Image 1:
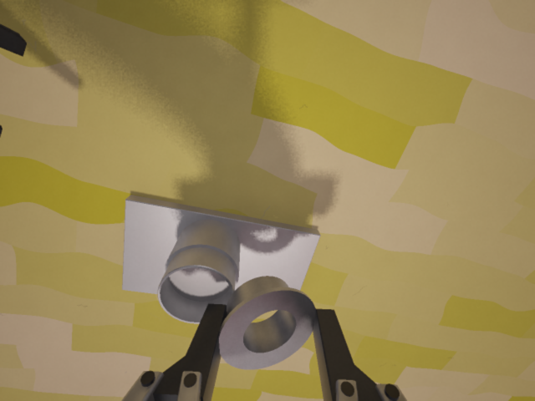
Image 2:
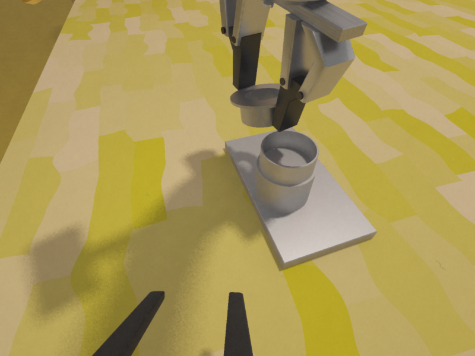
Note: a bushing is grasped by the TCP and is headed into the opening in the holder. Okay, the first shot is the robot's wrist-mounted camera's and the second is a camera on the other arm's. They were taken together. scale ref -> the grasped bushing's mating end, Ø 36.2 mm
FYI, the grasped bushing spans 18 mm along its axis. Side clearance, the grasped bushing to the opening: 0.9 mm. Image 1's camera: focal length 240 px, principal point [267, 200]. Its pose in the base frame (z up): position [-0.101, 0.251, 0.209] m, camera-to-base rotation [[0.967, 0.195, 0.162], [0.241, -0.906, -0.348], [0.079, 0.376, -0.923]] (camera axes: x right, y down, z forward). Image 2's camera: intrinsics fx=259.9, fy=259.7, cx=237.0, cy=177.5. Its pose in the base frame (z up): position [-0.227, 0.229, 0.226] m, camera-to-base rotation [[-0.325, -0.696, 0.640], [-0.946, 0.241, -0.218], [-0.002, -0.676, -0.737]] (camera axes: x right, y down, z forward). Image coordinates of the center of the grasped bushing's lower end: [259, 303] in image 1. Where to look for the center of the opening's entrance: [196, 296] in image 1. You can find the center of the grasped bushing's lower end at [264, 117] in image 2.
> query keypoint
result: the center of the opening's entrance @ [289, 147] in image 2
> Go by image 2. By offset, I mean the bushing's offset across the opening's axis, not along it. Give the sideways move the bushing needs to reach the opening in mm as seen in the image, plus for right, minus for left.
+20.9 mm
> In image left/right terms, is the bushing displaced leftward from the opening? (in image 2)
Yes
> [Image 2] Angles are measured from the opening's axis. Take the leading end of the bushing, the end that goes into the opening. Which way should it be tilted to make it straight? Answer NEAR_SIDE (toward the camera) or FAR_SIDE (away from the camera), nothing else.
FAR_SIDE
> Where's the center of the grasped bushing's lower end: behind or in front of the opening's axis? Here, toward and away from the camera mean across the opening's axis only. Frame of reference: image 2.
behind
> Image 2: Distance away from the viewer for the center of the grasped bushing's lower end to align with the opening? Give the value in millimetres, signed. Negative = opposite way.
-26.8
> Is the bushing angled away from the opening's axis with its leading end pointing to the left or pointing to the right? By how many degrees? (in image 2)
9.2 deg right
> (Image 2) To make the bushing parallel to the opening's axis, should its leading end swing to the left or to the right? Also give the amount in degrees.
9.2 deg left
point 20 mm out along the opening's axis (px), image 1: [188, 328]
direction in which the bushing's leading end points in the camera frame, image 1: [-0.31, -0.36, 0.88]
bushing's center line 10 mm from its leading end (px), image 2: [263, 104]
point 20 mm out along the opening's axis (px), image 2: [294, 123]
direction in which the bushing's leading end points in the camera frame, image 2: [0.13, 0.81, 0.58]
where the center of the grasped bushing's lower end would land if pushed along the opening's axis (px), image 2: [264, 122]
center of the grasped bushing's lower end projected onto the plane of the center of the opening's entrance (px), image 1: [259, 297]
